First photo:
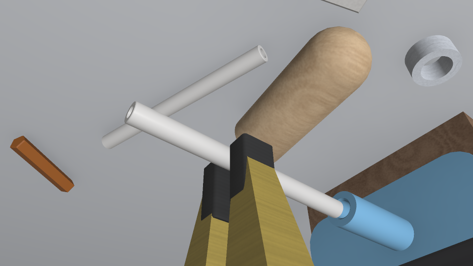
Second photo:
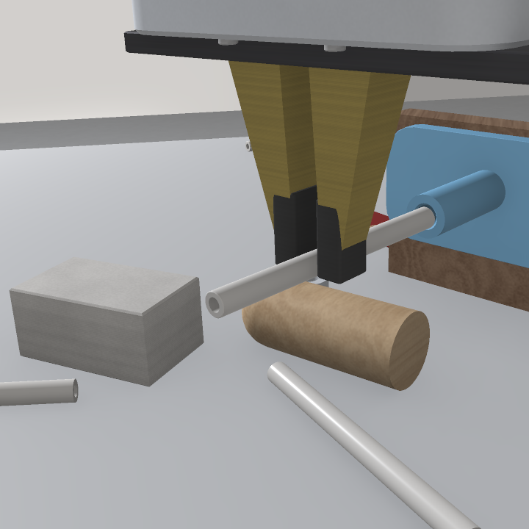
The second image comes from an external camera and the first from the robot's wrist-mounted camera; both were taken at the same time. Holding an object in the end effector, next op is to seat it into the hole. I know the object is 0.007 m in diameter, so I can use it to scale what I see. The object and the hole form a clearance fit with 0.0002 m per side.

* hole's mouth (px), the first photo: [341, 208]
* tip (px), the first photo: [335, 209]
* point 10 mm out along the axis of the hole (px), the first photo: [323, 200]
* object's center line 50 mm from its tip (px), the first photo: [234, 161]
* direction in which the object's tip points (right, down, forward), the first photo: [0.79, 0.41, 0.46]
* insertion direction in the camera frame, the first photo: [0.80, 0.40, 0.45]
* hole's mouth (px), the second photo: [425, 216]
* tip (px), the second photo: [425, 217]
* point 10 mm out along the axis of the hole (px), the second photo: [406, 224]
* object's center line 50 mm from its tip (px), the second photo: [317, 262]
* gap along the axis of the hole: 1.8 mm
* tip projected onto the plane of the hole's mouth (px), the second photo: [428, 216]
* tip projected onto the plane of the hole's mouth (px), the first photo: [339, 210]

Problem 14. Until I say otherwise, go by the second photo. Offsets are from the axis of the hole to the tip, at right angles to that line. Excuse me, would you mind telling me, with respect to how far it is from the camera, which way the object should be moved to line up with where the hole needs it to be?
Farther from the camera

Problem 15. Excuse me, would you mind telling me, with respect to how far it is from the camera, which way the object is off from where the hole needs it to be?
Too near the camera

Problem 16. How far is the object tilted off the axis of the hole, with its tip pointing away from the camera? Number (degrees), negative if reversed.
-1

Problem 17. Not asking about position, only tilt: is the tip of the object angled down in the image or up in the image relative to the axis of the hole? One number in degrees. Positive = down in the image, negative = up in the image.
1

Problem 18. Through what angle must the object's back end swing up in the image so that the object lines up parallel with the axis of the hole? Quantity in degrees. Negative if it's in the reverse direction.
-1

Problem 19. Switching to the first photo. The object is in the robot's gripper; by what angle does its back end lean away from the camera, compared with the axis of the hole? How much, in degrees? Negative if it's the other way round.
-1
